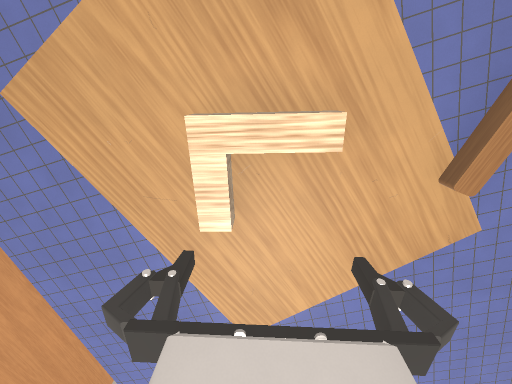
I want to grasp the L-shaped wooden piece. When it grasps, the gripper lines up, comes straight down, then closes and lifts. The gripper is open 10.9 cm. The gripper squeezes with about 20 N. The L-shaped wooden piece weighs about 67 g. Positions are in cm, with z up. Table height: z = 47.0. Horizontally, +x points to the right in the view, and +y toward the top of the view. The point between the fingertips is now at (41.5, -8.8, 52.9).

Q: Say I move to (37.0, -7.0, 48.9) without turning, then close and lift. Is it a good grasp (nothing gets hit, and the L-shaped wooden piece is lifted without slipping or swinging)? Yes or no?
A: Yes

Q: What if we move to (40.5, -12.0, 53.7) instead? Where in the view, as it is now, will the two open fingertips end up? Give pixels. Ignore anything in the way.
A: (182, 301) and (335, 307)

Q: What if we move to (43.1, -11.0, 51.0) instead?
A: (223, 265) and (360, 271)

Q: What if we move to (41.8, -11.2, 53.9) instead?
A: (198, 295) and (356, 301)

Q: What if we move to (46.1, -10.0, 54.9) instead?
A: (260, 295) and (435, 302)
